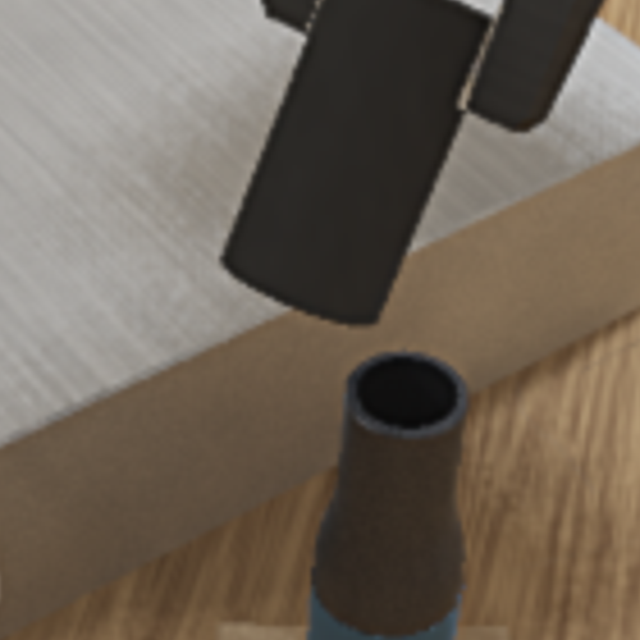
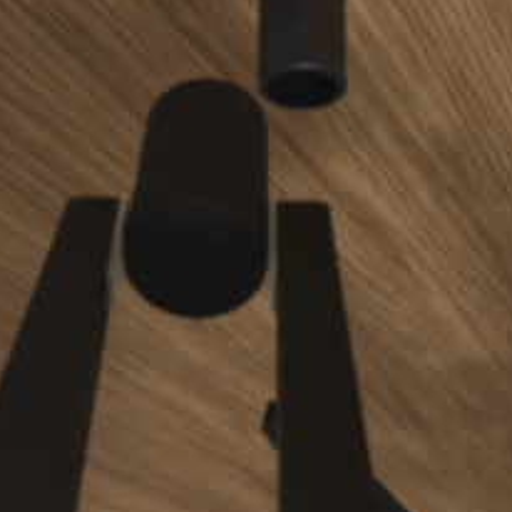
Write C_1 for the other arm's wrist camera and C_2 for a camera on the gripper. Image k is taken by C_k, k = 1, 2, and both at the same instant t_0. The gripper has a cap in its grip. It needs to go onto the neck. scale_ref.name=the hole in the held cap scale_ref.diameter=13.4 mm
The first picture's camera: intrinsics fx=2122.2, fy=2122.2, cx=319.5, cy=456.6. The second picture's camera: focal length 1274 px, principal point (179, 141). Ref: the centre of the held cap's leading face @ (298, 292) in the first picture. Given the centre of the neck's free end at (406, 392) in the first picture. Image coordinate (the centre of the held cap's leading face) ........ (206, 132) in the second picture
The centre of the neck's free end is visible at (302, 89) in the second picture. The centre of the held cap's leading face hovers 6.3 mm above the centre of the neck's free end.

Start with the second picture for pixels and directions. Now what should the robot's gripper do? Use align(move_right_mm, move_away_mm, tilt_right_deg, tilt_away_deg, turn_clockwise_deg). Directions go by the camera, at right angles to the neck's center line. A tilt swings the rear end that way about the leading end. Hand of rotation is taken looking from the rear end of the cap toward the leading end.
align(12.5, -0.9, 0, 35, 0)
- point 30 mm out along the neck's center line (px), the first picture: (433, 140)
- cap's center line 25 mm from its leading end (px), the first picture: (399, 44)
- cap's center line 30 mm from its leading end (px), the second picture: (195, 257)
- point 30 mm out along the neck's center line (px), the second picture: (302, 303)
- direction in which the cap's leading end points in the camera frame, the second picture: [0.06, -0.47, 0.88]
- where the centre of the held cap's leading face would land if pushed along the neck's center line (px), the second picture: (208, 91)
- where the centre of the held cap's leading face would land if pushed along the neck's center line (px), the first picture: (295, 340)
